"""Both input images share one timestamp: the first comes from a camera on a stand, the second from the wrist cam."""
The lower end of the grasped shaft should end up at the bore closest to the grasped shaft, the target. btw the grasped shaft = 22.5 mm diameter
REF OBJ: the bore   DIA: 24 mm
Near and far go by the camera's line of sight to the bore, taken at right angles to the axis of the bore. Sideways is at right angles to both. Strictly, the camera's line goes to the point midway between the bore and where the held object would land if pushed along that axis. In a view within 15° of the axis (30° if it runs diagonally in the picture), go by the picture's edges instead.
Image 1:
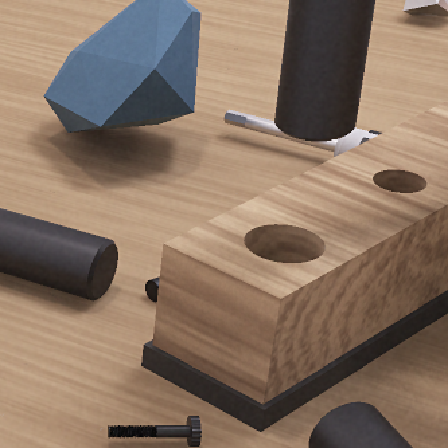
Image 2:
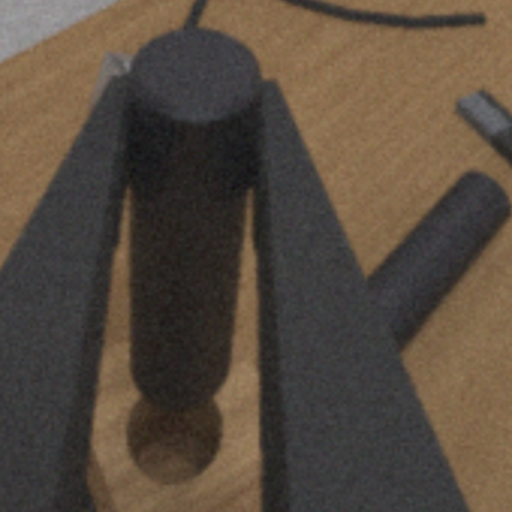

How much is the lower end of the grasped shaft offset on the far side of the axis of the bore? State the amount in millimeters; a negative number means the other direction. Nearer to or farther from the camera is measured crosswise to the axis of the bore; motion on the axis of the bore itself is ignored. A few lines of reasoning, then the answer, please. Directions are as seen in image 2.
Image 2: leading end at (180, 360), bore at (175, 429)
Image 1: leading end at (314, 127), bore at (284, 243)
Let g be the gap along the axis, d the offset away from image 2's camera, and s the offset to the right in image 2
s ≈ 1.2 mm
In image 2 it looks 12.5 mm out along the axis: 0.43 g + 0.9 d - 0.01 s = 12.5
In image 1 it looks 34.6 mm out along the axis: 0.87 g - 0.25 d + 0.41 s = 34.6
Solving: g = 38.0 mm, d = -4.2 mm
So: -4.2

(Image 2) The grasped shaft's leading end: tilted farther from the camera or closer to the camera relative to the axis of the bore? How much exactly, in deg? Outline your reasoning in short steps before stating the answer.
If it were straight, the grasped shaft would be seen about 29° from end-on
It's seen about 30° from end-on
Its rear end leans 30 - 29 = 1° farther from the camera, so its leading end points closer to the camera
So: 1° closer

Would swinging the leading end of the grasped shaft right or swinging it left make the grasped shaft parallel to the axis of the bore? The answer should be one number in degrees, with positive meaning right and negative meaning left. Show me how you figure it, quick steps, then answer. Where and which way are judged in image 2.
Leading end at (180, 360)
50 mm back along its center line: (188, 209)
If it were straight, that would be at (181, 212)
The difference has a component of 6.7 px right
At about 5.27 px/mm, that's 6.7 / 5.27 = 1.3 mm
Its rear end leans asin(1.3 / 50) = 1° that way, so its leading end points left
So: 1
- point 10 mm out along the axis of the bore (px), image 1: (289, 214)
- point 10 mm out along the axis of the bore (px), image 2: (175, 407)
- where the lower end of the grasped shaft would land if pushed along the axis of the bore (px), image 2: (179, 447)
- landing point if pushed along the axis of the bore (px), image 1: (294, 239)
